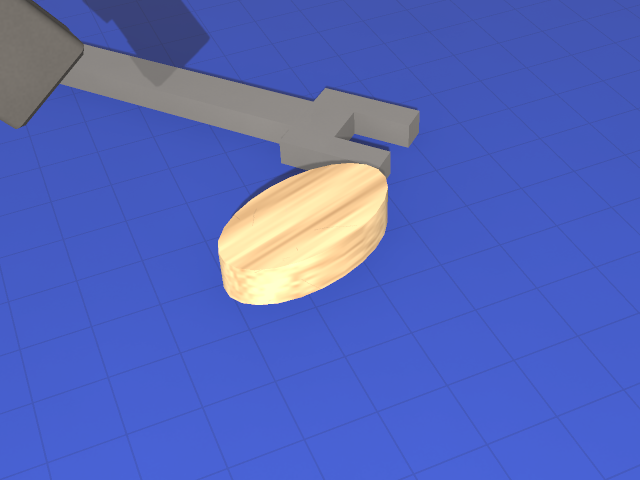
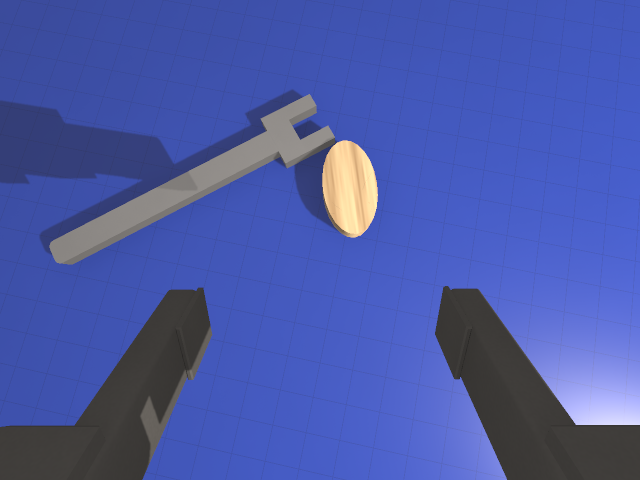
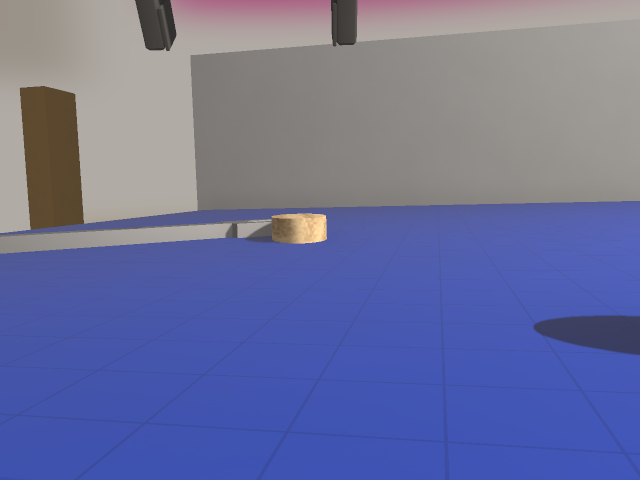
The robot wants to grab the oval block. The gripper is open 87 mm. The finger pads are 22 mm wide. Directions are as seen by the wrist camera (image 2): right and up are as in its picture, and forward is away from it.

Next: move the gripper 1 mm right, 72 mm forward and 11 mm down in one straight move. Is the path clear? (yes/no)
yes

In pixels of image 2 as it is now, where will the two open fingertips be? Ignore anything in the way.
(249, 304) and (397, 303)

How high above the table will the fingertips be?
44 mm

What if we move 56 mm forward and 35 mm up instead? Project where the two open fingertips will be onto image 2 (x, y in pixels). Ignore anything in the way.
(242, 226) and (403, 225)

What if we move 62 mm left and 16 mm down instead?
(44, 352) and (274, 352)
